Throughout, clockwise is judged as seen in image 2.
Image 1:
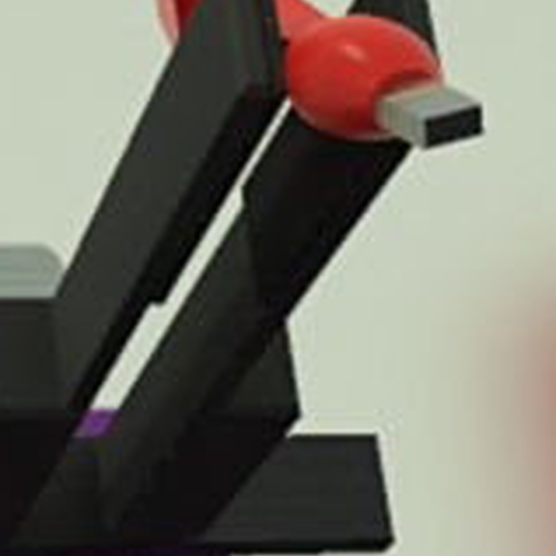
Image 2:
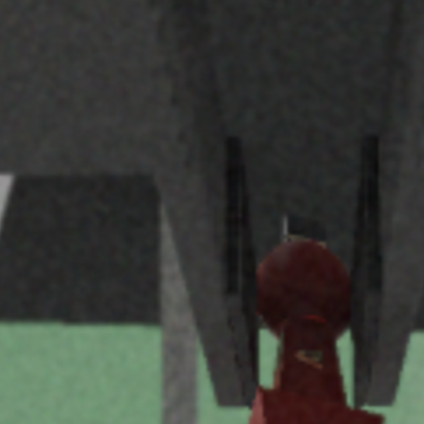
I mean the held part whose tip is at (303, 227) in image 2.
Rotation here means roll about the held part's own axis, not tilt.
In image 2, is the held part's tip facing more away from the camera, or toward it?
Away
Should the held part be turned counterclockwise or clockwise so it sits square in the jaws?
Counterclockwise
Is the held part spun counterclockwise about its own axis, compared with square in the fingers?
No
